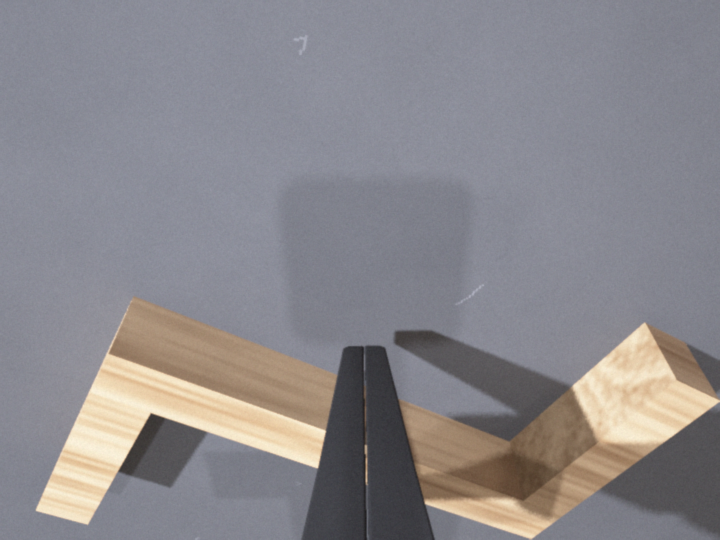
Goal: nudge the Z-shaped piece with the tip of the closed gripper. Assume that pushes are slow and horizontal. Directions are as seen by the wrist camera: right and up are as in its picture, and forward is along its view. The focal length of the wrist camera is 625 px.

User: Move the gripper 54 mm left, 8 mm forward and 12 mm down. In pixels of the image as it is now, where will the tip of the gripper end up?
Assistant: (161, 391)

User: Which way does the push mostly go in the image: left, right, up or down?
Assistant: left

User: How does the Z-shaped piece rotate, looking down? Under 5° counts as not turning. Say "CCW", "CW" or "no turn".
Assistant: CCW
